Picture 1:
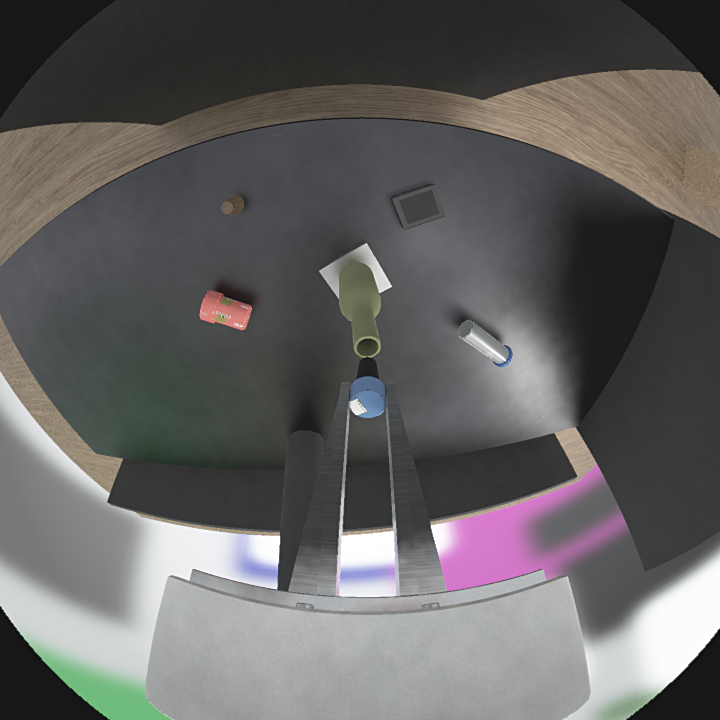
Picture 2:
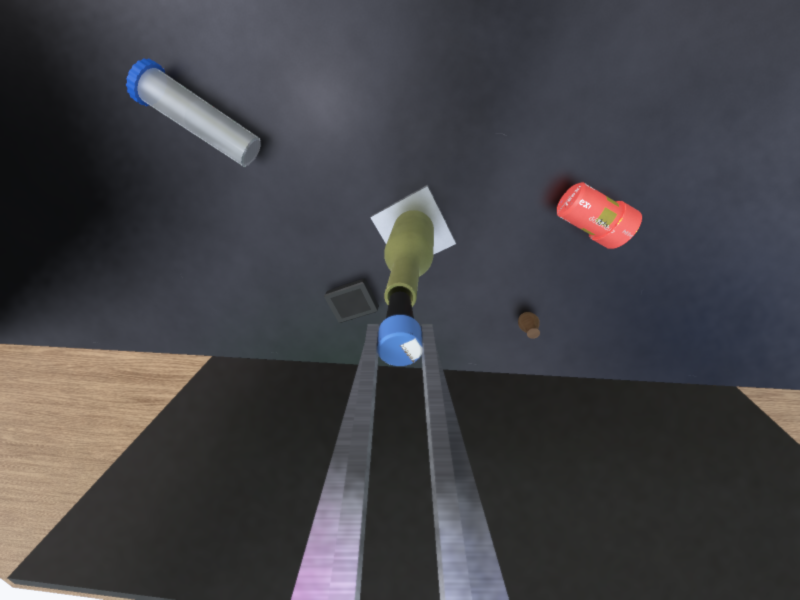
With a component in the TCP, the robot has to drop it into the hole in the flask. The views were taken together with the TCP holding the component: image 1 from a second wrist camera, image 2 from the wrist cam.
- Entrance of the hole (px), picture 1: x=367, y=347
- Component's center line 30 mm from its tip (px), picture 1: x=367, y=395
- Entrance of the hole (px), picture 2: x=400, y=297
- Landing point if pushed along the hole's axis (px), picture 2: x=402, y=290
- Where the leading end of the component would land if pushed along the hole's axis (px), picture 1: x=366, y=353
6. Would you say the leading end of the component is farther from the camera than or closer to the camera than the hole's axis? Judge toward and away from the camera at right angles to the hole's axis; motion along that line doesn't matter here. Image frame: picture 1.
Farther
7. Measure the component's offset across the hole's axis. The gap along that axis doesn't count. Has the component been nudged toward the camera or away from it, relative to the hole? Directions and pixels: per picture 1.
Away from it
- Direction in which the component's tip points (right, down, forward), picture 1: [0.00, -0.57, 0.82]
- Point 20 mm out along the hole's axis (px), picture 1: x=370, y=367
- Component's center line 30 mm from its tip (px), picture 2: x=399, y=338
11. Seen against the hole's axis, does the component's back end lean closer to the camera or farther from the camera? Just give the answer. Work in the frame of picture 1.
Closer
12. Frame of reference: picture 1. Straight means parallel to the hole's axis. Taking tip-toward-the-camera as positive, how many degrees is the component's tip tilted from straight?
-5.6 degrees
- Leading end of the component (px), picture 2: x=399, y=300
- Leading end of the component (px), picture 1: x=367, y=364
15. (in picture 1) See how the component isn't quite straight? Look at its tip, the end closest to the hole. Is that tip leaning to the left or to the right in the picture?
Right
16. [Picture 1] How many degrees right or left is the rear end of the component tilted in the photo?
4.9° left.
